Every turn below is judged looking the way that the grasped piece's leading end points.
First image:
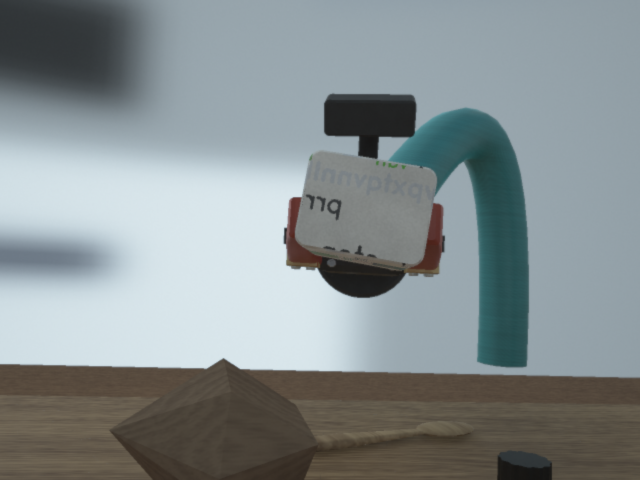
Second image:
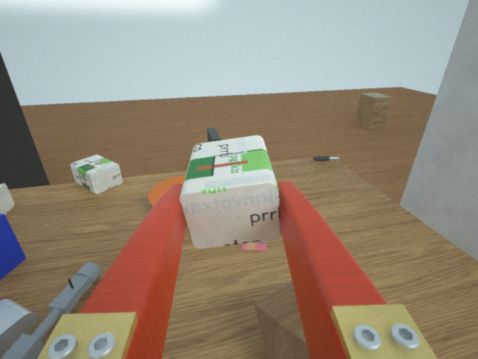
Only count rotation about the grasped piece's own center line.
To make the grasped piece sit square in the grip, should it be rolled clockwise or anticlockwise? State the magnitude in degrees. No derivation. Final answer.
7.4° clockwise
